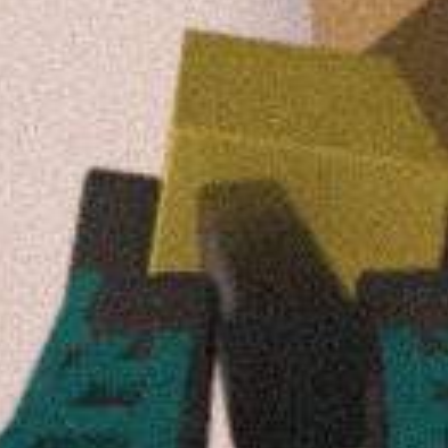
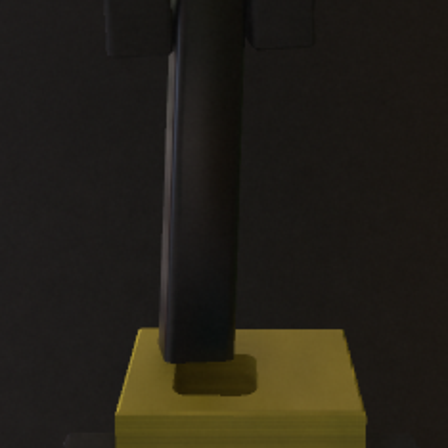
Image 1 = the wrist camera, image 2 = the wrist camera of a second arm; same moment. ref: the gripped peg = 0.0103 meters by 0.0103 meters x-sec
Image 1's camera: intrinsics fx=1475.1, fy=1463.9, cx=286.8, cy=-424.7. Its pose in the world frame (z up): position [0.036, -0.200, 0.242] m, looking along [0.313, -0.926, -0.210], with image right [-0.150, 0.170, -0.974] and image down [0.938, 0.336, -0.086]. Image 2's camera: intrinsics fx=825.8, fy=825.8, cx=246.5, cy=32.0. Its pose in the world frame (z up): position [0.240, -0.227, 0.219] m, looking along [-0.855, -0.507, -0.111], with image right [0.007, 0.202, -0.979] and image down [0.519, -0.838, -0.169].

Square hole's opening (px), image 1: [263, 273]
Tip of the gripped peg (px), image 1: [242, 228]
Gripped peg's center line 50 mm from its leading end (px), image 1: [282, 337]
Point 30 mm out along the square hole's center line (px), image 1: [273, 385]
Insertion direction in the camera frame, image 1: [-0.05, 0.12, 0.99]
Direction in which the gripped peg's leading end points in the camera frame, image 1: [-0.09, 0.25, 0.96]
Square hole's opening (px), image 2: [215, 373]
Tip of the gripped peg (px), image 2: [195, 350]
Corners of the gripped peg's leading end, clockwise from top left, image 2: [157, 340], [223, 337], [236, 360], [164, 364]
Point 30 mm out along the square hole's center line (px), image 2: [216, 168]
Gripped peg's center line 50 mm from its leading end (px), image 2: [207, 14]
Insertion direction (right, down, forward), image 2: [-0.01, 1.00, 0.10]
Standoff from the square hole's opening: 1.0 mm
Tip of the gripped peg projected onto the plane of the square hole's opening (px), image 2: [195, 356]
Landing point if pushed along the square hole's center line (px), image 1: [242, 225]
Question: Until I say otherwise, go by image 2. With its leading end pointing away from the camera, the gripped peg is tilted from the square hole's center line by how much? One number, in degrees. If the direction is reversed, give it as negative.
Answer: -8
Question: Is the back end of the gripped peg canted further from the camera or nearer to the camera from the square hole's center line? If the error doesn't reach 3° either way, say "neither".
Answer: Further
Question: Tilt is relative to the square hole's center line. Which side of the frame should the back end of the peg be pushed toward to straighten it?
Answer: Left
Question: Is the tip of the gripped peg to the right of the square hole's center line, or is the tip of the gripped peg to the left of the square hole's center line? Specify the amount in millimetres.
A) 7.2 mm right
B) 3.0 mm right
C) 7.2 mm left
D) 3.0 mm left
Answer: D
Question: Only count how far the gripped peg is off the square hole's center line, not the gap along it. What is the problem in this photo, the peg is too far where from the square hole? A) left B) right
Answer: A
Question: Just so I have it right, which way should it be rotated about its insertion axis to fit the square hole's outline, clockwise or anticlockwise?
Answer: Clockwise
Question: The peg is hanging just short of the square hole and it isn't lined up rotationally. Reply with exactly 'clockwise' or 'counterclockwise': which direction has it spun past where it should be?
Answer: counterclockwise
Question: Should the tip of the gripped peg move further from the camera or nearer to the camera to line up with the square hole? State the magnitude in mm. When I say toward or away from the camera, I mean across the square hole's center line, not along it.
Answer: Nearer, 5.0 mm
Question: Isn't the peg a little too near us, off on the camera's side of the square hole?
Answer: No
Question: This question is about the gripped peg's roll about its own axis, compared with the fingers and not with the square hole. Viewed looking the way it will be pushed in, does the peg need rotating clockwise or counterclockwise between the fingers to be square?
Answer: clockwise
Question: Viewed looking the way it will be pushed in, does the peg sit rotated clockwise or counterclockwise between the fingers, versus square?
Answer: counterclockwise
